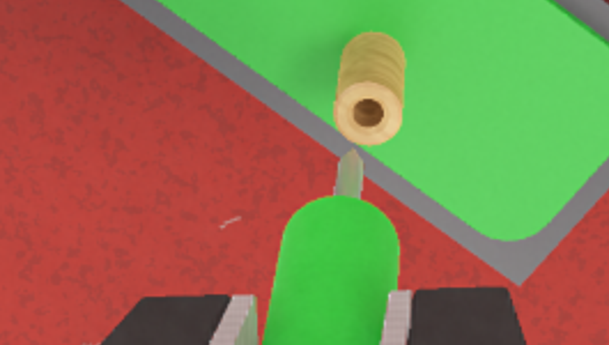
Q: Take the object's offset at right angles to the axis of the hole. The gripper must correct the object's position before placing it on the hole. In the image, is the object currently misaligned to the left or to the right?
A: To the left

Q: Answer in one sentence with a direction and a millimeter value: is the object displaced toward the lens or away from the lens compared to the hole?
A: It is displaced 3 mm away from the lens.

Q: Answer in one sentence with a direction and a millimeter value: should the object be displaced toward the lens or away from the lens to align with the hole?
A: It should be displaced 3 mm toward the lens.
